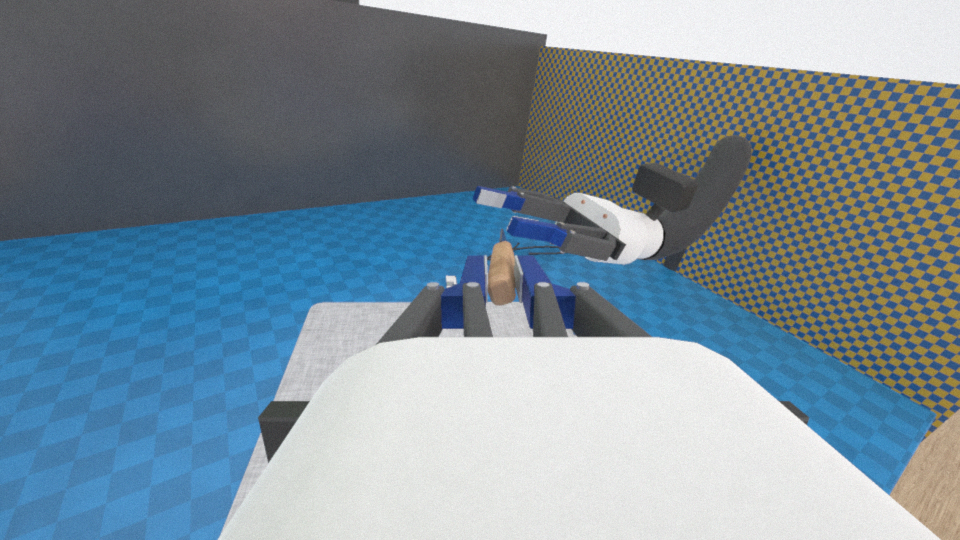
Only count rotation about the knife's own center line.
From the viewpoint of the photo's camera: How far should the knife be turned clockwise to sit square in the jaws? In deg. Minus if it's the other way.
18

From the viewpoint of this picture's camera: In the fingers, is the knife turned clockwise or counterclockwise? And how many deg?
18° counterclockwise
